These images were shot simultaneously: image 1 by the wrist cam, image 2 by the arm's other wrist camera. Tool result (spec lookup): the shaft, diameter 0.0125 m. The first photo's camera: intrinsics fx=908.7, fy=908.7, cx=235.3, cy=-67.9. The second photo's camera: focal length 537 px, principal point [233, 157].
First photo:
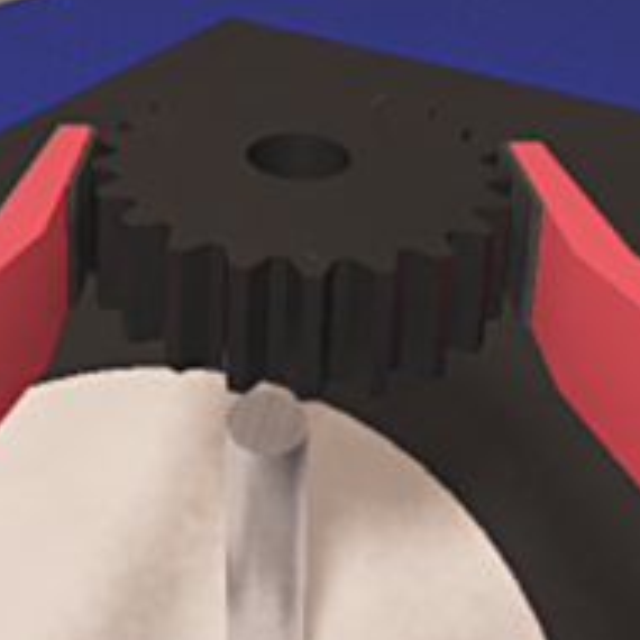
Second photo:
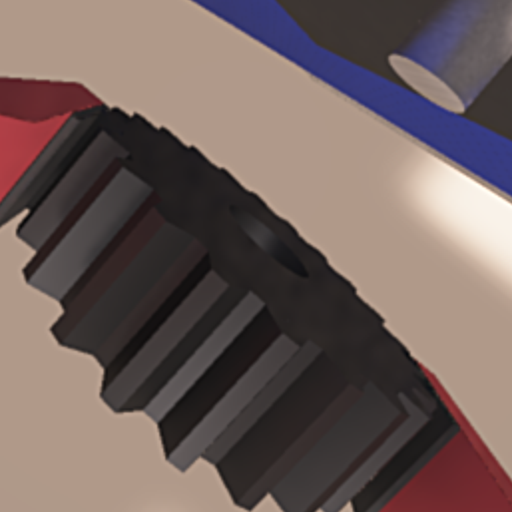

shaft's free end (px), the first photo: [266, 421]
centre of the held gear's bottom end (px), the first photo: [294, 258]
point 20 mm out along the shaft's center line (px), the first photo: [268, 306]
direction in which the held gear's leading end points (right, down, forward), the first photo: [-0.02, 0.98, 0.21]
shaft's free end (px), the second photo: [425, 84]
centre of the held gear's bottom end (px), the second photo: [269, 240]
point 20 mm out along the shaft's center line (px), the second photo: [331, 195]
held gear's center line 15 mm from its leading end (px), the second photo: [198, 320]
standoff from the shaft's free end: 30.1 mm
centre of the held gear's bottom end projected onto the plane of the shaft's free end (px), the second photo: [415, 67]
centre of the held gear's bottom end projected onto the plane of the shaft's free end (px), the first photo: [290, 438]
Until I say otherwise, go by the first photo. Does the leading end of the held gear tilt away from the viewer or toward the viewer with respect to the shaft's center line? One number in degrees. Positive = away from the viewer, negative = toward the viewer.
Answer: -2
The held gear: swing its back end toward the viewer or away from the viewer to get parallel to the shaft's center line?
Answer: toward
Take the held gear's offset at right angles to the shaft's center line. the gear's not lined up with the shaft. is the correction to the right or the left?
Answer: to the left
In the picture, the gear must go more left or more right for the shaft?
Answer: More left
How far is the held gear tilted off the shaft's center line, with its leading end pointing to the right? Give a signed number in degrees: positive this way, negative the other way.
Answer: -1
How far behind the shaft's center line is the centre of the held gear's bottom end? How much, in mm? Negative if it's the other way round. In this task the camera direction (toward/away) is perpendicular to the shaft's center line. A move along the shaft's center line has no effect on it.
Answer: -3.0
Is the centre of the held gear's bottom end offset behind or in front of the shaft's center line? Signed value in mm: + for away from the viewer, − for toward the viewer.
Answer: -3.0
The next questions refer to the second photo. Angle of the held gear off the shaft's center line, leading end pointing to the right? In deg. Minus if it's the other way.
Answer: 2
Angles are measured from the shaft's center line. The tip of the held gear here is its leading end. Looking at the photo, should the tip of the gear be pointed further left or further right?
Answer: It should be pointed further left.
